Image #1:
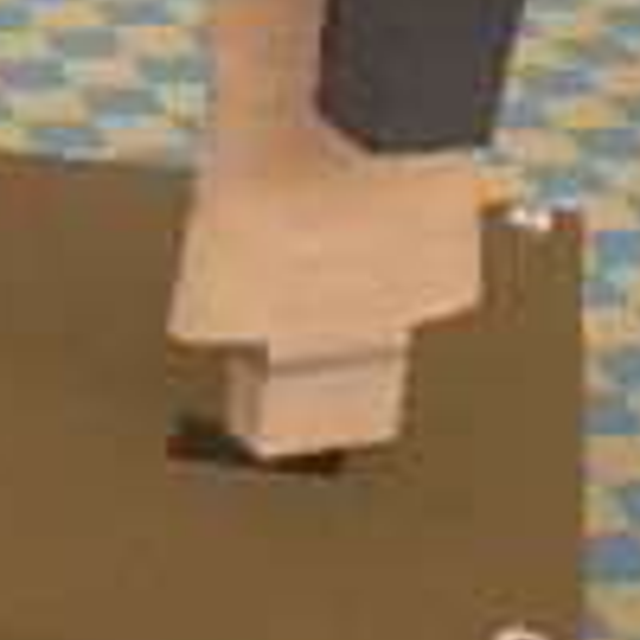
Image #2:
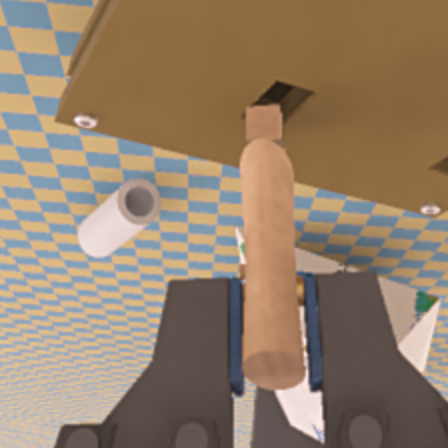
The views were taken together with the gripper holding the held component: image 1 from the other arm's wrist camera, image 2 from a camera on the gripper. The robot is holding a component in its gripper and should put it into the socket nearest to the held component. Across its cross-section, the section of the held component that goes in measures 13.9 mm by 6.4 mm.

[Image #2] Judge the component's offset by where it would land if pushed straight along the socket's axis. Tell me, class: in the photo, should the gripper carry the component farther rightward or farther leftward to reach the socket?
It should carry it farther rightward.

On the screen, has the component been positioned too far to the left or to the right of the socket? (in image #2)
It has been positioned too far to the left.

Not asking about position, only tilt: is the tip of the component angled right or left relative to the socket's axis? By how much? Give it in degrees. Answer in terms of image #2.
left, 5°

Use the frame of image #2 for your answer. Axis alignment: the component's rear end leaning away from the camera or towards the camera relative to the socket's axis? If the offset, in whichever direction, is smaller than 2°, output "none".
none

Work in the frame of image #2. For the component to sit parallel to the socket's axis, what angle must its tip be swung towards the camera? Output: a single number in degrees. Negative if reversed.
0

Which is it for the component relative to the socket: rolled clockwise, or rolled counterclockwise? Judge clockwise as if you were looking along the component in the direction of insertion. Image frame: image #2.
counterclockwise

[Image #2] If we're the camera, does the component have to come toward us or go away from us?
toward us
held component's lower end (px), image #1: (310, 435)
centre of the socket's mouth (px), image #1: (258, 444)
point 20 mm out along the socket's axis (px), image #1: (288, 231)
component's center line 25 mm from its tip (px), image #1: (343, 155)
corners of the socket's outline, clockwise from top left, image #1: (177, 413), (347, 433), (342, 475), (168, 455)
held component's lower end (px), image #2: (265, 122)
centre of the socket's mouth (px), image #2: (277, 105)
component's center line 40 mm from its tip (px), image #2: (273, 347)
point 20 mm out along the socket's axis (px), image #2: (273, 206)
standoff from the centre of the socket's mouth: 2 mm
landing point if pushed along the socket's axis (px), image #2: (265, 115)
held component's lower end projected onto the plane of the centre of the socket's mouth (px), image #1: (308, 451)
